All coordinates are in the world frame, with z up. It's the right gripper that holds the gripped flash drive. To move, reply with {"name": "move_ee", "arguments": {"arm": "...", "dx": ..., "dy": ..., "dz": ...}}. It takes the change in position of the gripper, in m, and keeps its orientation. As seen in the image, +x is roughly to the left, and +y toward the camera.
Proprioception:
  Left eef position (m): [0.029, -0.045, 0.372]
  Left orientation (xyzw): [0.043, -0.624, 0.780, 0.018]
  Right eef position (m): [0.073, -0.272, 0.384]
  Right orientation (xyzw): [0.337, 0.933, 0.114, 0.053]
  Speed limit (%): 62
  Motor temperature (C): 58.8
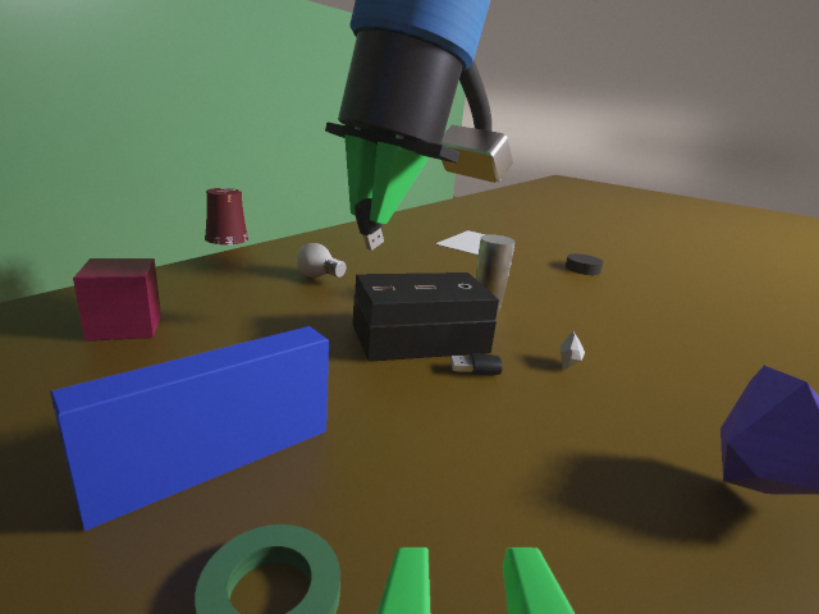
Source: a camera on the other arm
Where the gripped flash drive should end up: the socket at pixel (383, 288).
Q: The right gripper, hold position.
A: {"name": "move_ee", "arguments": {"arm": "right", "dx": 0.000, "dy": 0.000, "dz": 0.000}}
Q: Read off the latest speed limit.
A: 62%
